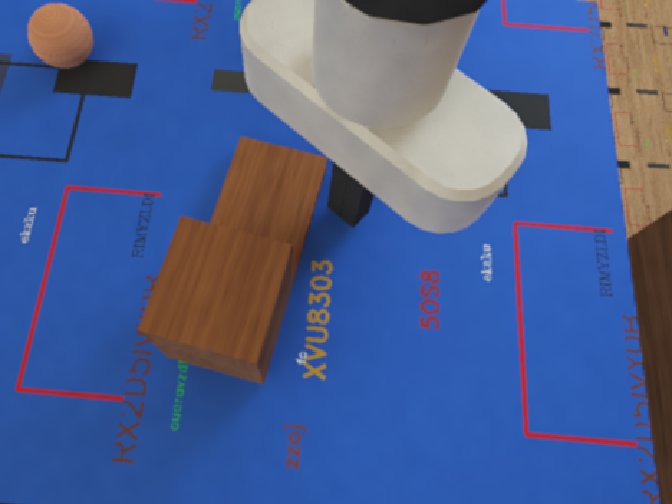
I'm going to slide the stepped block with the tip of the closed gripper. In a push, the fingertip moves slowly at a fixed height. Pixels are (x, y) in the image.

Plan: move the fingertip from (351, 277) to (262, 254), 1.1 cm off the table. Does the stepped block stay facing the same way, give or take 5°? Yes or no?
No
